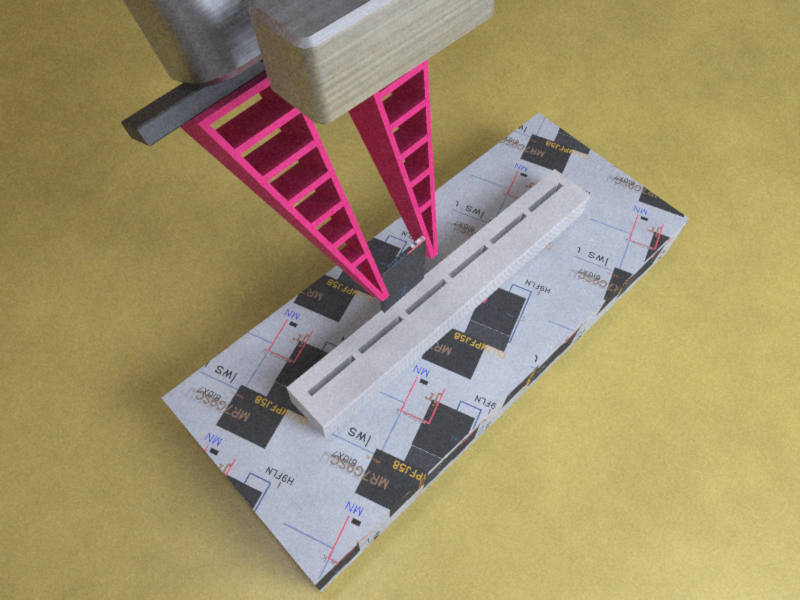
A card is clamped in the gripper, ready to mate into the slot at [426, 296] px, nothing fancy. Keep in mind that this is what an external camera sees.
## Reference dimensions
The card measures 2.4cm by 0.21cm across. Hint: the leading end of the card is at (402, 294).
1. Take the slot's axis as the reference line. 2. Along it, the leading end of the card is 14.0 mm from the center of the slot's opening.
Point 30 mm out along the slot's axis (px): (430, 260)
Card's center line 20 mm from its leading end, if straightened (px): (404, 269)
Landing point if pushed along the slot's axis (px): (401, 309)
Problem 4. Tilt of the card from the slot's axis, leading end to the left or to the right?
Right
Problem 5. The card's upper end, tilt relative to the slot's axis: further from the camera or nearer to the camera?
Nearer
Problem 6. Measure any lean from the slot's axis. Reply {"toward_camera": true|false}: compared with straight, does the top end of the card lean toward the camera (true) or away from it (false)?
{"toward_camera": true}
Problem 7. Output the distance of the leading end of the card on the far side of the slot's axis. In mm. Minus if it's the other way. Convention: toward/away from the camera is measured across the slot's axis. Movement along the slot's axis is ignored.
-7.9
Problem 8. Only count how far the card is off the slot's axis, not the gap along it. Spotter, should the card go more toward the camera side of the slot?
No
